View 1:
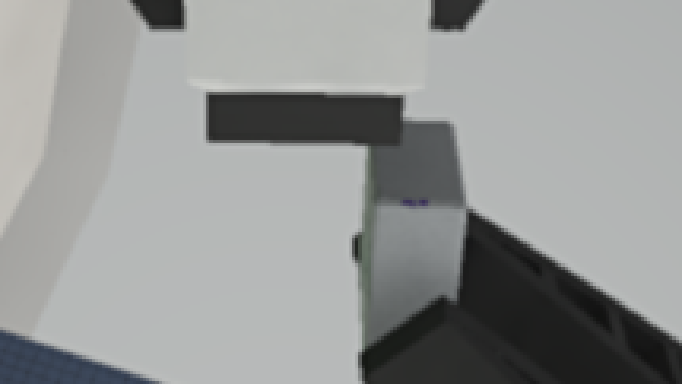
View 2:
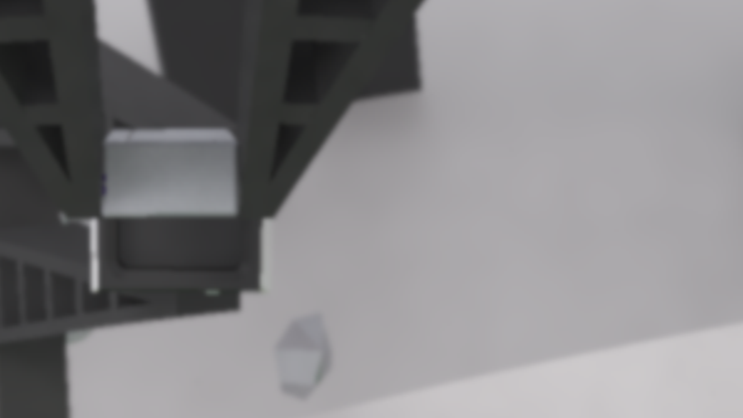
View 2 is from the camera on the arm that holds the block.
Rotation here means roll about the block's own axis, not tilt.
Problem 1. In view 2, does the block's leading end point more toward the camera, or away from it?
away
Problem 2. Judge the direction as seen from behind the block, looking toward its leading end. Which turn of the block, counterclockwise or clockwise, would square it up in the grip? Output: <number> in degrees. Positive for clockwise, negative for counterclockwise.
0
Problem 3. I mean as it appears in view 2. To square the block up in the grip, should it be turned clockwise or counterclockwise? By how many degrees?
0°
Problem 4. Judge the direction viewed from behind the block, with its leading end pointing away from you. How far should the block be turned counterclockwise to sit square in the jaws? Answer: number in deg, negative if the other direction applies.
0
